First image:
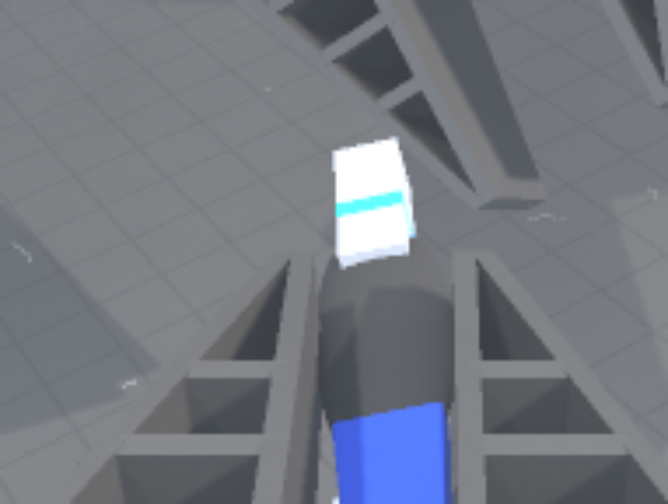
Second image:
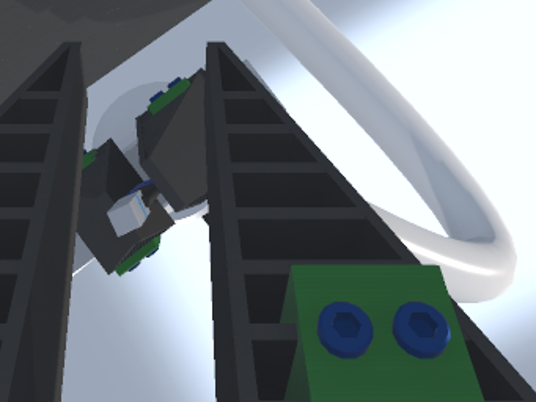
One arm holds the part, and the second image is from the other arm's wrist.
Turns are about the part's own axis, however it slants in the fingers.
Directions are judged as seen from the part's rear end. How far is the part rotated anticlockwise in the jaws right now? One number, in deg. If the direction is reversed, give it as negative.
11.8
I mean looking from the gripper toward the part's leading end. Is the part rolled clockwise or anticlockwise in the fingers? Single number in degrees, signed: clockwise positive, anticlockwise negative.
-11.8
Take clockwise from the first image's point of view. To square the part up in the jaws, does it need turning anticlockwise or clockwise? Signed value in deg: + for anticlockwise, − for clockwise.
-11.8
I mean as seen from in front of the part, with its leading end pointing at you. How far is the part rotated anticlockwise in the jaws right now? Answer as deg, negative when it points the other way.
-11.8
